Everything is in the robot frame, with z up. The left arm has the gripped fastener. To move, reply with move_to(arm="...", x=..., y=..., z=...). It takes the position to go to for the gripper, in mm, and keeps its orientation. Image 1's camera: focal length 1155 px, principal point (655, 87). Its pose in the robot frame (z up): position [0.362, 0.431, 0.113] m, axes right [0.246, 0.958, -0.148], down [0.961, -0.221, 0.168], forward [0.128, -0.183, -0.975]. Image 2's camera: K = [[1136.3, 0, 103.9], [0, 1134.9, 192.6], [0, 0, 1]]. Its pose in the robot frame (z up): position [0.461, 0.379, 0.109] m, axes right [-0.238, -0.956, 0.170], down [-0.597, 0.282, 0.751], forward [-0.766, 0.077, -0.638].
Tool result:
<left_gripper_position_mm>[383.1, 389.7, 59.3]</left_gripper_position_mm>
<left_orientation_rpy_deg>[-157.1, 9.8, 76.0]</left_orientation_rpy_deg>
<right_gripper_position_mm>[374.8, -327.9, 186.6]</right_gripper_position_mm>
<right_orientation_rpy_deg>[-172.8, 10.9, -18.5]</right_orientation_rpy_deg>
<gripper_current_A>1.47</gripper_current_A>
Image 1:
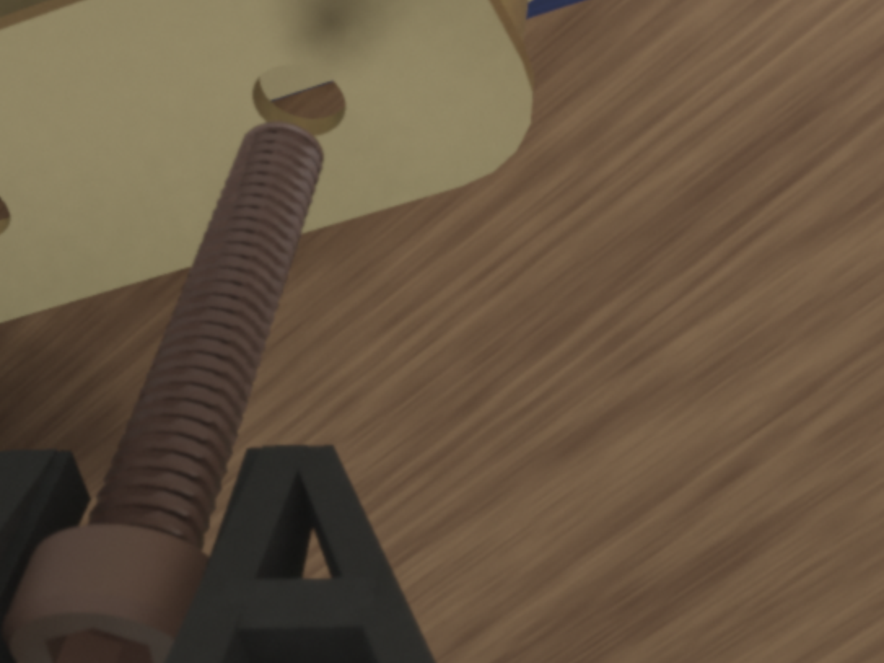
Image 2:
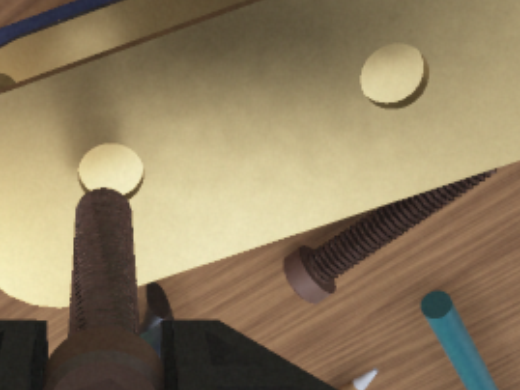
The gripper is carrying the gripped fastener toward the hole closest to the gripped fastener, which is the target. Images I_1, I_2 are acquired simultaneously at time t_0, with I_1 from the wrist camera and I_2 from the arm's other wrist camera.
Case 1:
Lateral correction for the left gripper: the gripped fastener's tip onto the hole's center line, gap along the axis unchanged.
move_to(arm="left", x=384.0, y=388.5, z=58.8)
